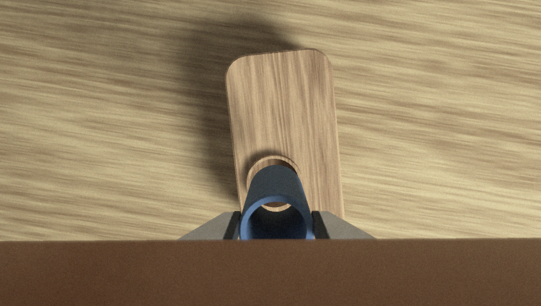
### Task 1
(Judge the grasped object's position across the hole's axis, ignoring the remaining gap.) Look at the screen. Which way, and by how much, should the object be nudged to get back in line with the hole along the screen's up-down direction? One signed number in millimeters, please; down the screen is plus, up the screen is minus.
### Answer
+4 mm

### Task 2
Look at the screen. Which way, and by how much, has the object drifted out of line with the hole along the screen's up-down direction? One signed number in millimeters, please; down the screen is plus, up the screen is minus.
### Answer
-4 mm

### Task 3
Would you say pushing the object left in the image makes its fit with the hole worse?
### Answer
No

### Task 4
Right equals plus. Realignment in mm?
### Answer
-1 mm
